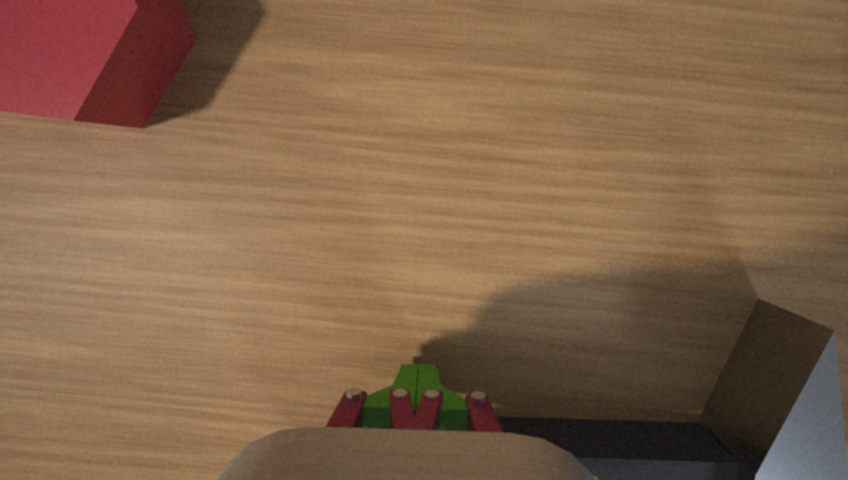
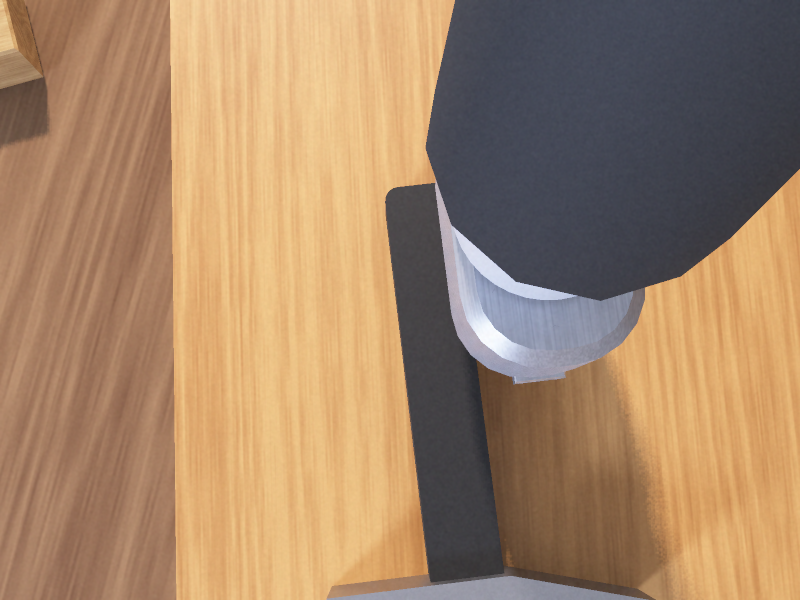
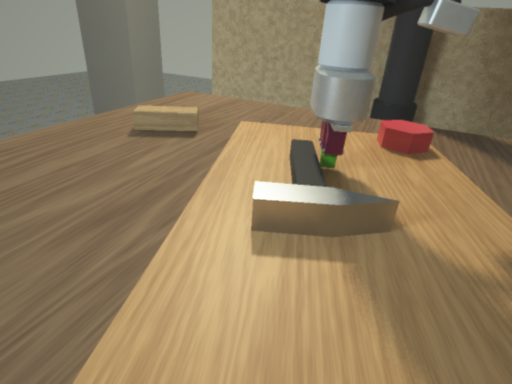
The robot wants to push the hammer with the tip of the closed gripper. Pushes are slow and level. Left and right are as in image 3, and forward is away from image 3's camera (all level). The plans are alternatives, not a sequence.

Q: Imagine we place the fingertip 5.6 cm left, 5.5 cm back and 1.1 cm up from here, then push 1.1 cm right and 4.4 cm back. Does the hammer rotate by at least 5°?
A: Yes

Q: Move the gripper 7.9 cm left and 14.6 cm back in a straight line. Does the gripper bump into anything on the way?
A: Yes.

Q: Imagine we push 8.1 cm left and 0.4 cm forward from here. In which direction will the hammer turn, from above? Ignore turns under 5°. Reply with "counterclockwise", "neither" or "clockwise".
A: counterclockwise

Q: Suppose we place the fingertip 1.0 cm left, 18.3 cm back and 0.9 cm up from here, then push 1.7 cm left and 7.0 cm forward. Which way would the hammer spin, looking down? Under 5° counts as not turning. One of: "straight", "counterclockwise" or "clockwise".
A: counterclockwise

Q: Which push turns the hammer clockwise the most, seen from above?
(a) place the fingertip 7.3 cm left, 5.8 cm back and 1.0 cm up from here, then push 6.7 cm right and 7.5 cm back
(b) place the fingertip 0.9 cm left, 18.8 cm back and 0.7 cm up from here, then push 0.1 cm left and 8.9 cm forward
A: (a)

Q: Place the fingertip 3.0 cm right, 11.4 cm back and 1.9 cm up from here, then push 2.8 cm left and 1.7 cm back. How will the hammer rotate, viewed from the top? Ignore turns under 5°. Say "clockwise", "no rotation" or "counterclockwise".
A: clockwise
